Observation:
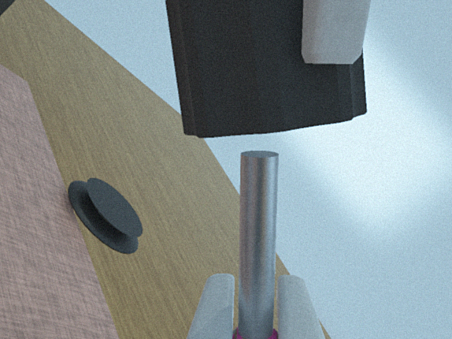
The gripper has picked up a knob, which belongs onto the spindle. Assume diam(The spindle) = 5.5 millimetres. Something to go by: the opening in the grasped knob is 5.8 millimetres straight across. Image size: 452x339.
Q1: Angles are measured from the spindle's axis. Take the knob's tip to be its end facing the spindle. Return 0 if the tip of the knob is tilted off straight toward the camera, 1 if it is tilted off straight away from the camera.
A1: 0
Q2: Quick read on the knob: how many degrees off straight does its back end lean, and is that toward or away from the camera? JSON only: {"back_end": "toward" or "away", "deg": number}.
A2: {"back_end": "away", "deg": 3}
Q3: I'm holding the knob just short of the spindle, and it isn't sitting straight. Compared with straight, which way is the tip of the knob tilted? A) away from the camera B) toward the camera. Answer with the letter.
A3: B
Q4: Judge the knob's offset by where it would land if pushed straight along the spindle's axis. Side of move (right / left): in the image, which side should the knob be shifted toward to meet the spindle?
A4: Left
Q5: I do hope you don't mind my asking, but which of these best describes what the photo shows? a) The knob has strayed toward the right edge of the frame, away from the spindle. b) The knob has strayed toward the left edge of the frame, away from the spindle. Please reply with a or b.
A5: a
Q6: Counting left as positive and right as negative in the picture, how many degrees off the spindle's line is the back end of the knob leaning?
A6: 8°
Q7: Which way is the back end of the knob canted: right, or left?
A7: It's canted left.
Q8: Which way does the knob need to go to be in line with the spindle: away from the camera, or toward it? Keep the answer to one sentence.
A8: It needs to go toward the camera.
